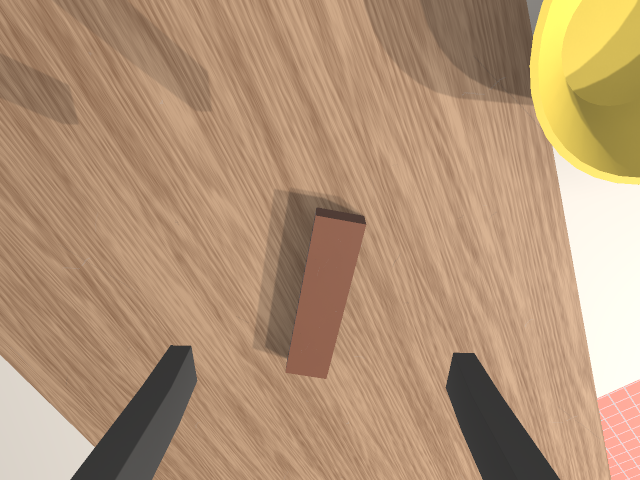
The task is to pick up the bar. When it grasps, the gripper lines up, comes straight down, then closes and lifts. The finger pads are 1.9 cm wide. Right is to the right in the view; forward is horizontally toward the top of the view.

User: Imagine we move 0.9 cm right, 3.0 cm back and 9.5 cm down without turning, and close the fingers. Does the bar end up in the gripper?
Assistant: Yes

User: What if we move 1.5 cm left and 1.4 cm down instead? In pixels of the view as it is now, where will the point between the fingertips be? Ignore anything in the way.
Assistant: (287, 342)

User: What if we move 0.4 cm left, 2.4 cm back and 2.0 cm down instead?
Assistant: (314, 373)

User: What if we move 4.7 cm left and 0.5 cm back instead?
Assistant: (205, 375)

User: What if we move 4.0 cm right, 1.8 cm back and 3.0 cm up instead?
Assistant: (434, 473)
